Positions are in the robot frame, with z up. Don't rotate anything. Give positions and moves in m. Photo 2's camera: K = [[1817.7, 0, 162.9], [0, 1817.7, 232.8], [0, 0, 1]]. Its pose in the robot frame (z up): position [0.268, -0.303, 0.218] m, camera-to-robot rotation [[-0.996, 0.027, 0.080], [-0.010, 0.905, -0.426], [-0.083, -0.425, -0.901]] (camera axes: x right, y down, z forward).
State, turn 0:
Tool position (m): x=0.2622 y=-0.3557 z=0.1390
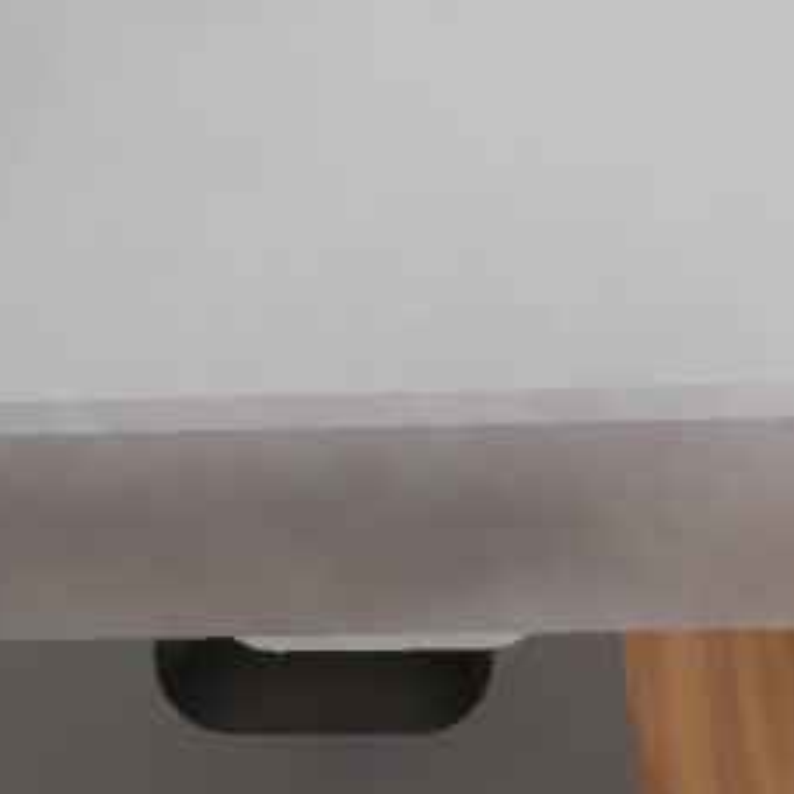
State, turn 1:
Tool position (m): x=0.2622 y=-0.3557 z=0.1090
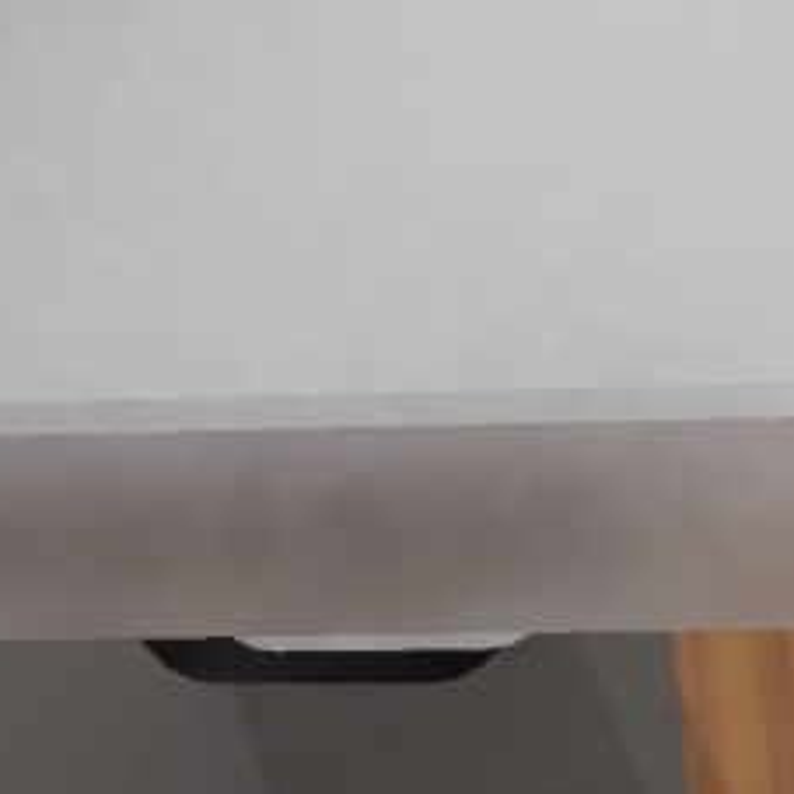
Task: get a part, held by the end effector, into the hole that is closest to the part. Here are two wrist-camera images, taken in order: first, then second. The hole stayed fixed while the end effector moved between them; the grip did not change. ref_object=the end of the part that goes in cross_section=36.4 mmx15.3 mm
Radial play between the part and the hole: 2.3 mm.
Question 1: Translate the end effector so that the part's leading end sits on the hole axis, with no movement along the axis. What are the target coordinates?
x=0.2682 y=-0.3552 z=0.1090
